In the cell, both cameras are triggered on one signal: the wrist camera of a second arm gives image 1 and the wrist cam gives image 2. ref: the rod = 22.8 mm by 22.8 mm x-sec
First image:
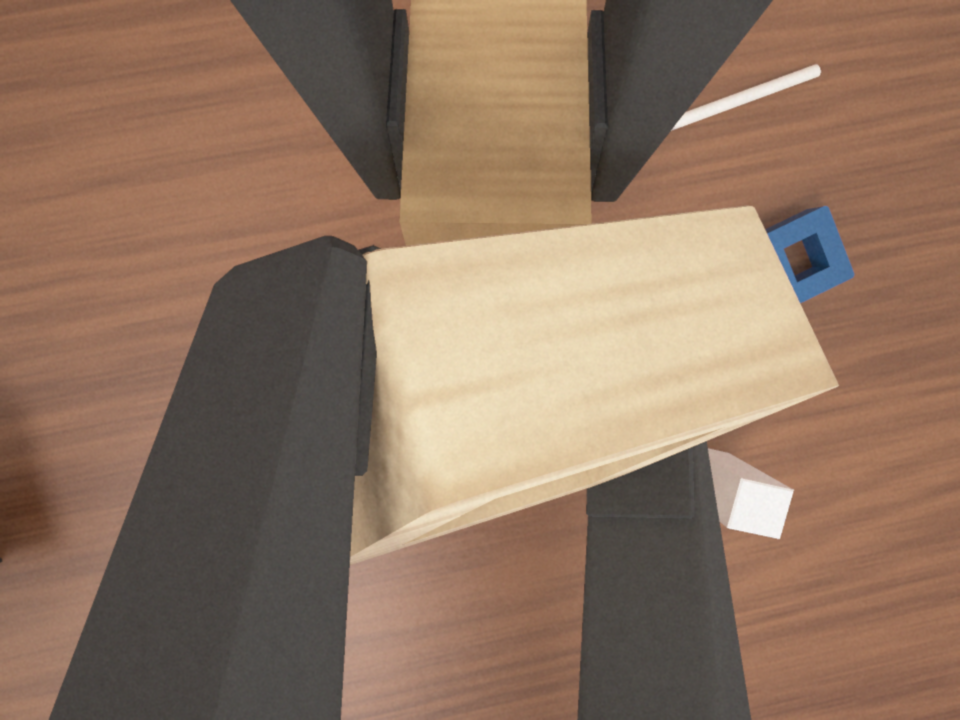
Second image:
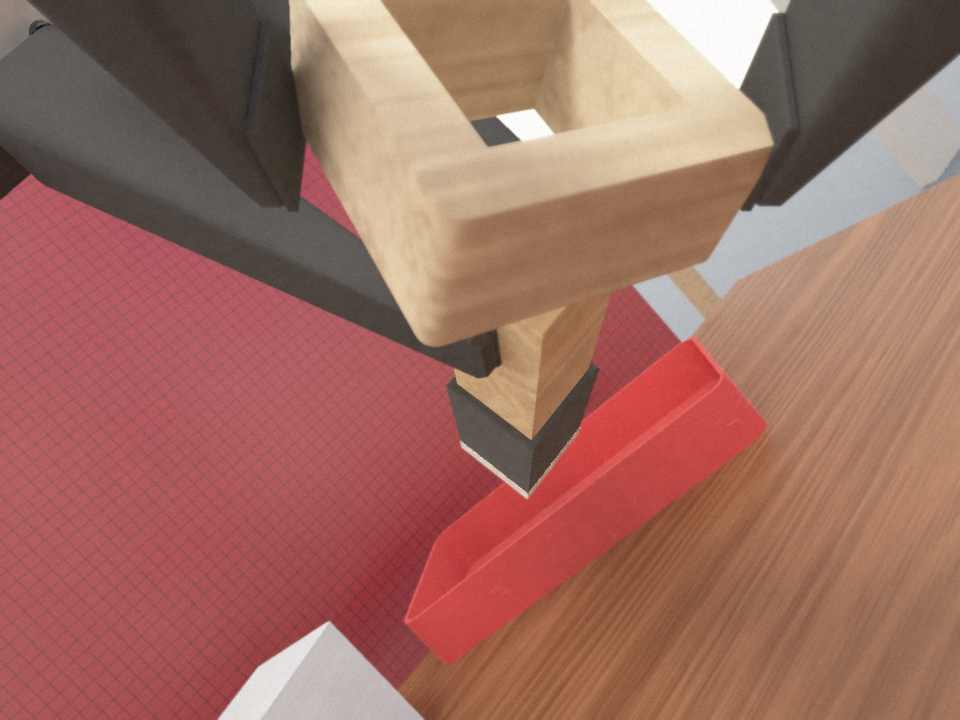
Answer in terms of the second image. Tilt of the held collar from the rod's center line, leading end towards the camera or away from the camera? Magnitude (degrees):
15.7° towards
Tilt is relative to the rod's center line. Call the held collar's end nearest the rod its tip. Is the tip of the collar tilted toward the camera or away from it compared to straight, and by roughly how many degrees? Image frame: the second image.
Toward the camera, 15.7°
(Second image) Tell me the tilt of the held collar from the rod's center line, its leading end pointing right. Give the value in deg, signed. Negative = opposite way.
-12.1
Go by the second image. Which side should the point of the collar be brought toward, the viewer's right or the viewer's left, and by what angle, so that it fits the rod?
The viewer's right, 12.1°
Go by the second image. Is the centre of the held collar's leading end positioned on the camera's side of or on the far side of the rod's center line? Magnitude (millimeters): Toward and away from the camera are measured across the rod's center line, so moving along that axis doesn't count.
3.4 mm to the far side
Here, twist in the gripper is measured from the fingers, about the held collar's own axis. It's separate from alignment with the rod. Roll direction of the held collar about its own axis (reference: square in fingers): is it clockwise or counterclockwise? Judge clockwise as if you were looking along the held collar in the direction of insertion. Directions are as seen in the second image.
Counterclockwise
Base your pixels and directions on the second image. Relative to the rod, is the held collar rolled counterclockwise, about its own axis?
No
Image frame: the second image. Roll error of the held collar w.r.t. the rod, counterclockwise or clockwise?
Clockwise
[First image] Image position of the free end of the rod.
[494, 260]
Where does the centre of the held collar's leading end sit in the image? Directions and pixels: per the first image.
[493, 322]
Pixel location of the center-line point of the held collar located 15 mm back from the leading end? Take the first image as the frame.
[534, 437]
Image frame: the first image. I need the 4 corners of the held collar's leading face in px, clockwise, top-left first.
[355, 250], [762, 202], [560, 357], [275, 419]
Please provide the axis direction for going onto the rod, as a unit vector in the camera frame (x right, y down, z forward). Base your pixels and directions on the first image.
[0.02, -0.97, 0.26]
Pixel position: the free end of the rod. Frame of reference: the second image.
[529, 241]
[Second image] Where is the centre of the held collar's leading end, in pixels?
[499, 184]
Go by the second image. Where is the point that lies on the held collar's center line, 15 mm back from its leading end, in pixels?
[522, 97]
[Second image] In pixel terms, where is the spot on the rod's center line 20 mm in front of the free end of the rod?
[532, 166]
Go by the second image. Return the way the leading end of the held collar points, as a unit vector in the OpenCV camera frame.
[-0.18, 0.57, 0.80]
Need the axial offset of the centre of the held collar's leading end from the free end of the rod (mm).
10.6
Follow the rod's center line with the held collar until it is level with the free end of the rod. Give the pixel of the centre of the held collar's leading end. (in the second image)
[500, 222]
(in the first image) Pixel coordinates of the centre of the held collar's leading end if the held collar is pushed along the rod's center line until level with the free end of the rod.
[494, 243]
